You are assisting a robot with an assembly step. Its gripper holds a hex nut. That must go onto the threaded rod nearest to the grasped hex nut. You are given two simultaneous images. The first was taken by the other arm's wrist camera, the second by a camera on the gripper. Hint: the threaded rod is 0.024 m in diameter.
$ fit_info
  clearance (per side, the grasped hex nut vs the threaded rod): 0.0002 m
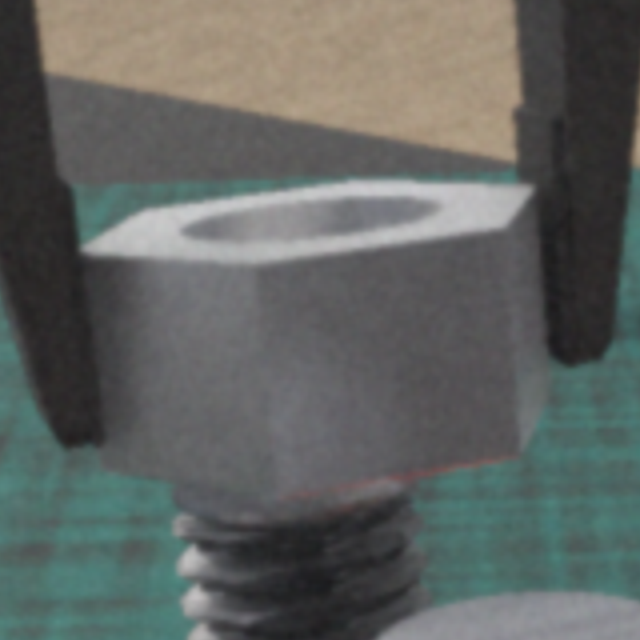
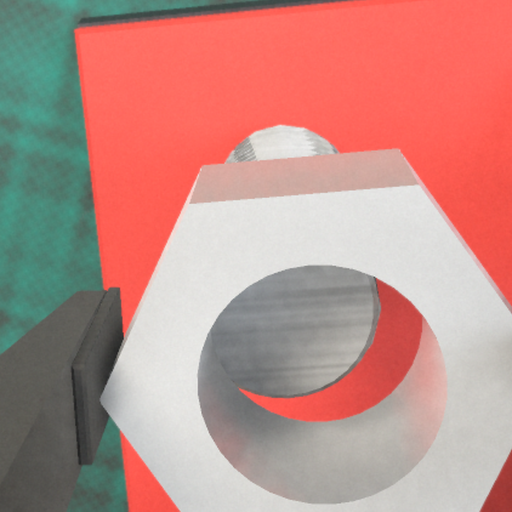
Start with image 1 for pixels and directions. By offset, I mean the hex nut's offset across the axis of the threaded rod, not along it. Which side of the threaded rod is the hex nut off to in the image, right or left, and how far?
Right, 4 mm
